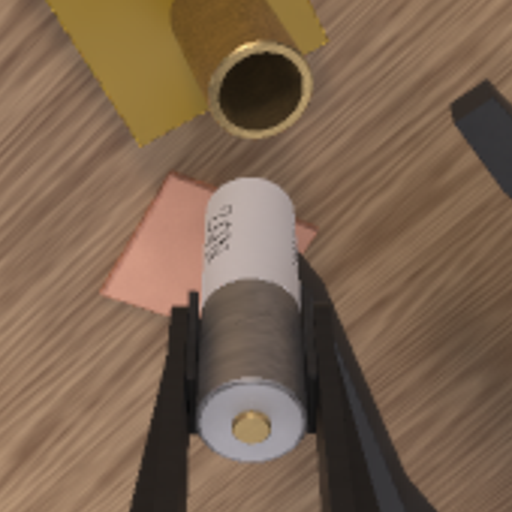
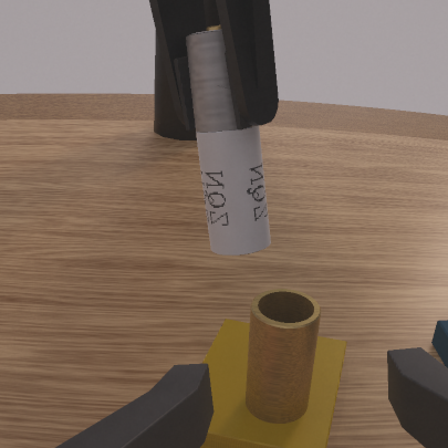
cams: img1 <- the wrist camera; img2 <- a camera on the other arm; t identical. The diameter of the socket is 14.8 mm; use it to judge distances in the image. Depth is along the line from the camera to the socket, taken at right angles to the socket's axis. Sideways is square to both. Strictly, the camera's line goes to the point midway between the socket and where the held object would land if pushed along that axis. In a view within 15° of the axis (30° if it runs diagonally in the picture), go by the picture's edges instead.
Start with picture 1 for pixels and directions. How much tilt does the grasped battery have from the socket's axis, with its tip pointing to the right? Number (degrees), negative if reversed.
12.1

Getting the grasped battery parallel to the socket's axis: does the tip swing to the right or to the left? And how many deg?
left, 12.1°

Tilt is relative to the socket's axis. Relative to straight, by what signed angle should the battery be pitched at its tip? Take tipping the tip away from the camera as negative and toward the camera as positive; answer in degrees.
+6.8°

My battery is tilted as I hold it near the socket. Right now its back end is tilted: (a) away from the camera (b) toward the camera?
b

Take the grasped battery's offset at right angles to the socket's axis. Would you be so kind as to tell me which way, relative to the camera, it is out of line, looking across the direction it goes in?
Away from the camera
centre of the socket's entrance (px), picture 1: [261, 92]
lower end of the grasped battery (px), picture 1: [249, 214]
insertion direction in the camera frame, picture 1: [-0.22, -0.57, 0.79]
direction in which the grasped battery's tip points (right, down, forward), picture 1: [0.02, -0.57, 0.82]
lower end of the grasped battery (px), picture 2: [241, 246]
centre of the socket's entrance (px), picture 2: [286, 306]
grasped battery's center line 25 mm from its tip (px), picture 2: [229, 141]
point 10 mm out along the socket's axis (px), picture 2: [289, 273]
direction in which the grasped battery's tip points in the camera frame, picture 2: [0.08, 0.94, 0.33]
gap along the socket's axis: 19 mm
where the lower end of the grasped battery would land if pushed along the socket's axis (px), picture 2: [237, 314]
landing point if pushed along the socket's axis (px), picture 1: [223, 156]

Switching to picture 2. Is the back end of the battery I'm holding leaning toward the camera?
No.
